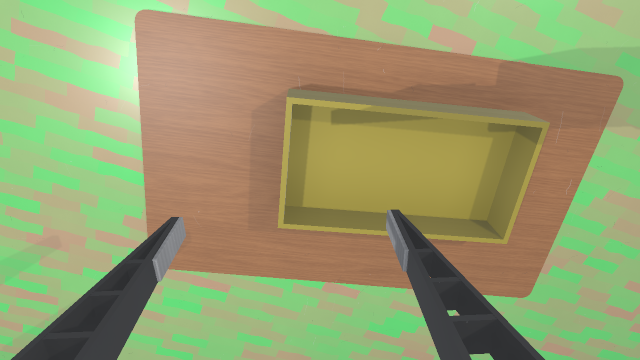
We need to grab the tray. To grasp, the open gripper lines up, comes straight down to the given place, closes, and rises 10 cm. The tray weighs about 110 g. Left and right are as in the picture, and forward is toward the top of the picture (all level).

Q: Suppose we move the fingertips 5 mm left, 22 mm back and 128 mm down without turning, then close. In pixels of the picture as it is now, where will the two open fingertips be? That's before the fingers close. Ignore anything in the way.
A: (233, 164) and (342, 160)

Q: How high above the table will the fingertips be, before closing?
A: 17 mm

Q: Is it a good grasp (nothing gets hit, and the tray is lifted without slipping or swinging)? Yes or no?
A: Yes

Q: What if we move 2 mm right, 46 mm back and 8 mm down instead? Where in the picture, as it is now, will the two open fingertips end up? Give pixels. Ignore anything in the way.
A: (208, 302) and (380, 295)

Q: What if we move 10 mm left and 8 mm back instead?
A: (163, 242) and (362, 235)
